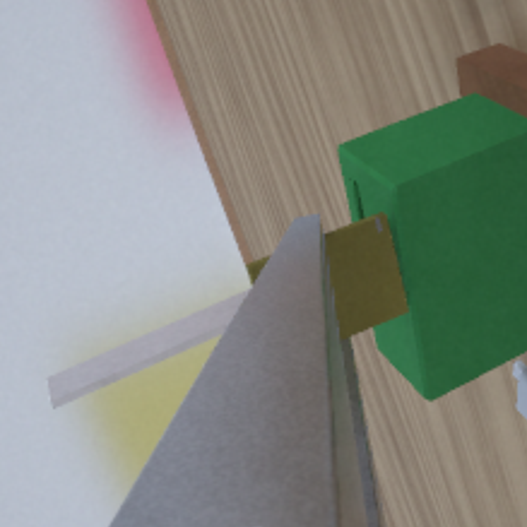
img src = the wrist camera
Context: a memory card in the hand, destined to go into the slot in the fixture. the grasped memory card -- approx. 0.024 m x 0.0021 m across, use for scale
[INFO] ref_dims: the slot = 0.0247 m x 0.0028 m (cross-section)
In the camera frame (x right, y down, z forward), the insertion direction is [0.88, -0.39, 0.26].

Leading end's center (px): (396, 262)
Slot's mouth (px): (363, 227)
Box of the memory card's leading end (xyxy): [382, 211, 409, 311]
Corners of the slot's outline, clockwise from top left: (351, 180), (357, 184), (374, 273), (368, 268)
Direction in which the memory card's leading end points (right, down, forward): [0.90, -0.36, 0.23]
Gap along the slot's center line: 1 mm
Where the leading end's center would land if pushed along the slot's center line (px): (401, 260)
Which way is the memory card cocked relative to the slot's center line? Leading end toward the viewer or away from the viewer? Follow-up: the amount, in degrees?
1° toward
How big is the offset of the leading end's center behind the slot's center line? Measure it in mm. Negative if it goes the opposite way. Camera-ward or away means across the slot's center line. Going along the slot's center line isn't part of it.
-14
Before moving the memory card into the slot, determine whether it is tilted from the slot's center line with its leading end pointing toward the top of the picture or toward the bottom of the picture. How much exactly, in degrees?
2° down
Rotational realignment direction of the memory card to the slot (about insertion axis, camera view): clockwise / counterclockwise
clockwise
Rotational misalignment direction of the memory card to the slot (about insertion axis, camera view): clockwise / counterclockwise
counterclockwise
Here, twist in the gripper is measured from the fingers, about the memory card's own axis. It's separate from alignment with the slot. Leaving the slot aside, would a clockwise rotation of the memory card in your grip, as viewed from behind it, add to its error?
No
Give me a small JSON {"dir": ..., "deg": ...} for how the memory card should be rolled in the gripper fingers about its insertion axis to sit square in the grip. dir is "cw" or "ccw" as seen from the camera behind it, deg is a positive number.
{"dir": "cw", "deg": 6}
